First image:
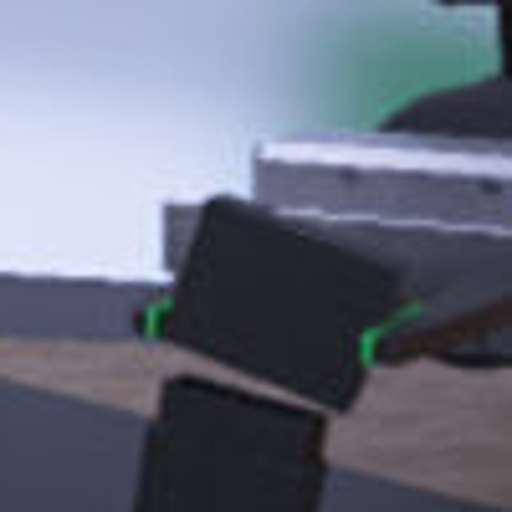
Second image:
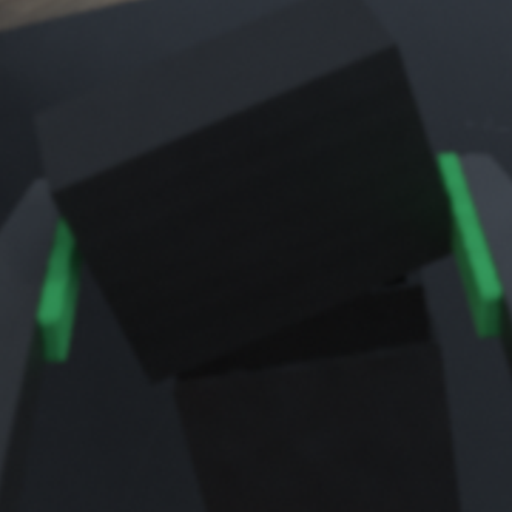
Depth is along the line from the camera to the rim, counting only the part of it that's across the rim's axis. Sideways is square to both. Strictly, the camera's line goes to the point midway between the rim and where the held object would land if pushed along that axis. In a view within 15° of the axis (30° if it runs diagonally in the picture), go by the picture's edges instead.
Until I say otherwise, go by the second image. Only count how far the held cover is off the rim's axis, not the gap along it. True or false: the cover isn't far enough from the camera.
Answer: True

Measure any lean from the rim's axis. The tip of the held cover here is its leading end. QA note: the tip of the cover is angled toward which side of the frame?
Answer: Right

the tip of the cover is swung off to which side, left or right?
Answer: right

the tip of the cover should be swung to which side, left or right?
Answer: left

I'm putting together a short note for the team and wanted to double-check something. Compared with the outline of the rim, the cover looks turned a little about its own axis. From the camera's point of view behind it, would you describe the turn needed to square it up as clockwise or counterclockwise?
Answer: Clockwise

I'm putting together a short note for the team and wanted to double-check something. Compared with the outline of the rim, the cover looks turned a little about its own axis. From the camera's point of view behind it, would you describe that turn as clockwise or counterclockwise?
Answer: Counterclockwise

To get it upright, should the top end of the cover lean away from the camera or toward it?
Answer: away

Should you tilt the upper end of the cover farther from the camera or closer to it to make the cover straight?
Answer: farther

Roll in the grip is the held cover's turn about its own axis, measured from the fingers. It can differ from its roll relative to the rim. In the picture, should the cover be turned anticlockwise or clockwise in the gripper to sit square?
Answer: clockwise
